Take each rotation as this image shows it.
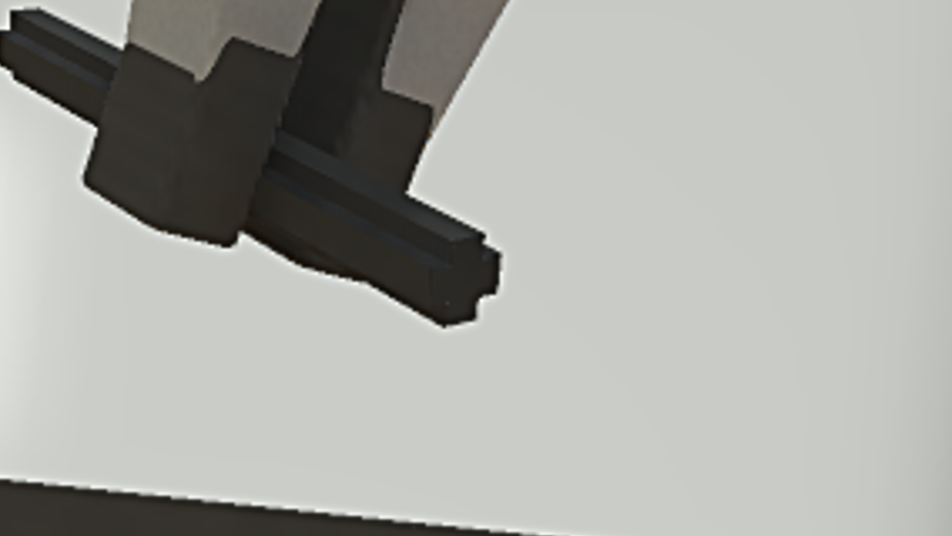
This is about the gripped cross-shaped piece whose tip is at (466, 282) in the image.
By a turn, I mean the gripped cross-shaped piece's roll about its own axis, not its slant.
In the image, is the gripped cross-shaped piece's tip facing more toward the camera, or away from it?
toward
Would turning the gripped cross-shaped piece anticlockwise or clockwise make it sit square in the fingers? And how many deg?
22° clockwise
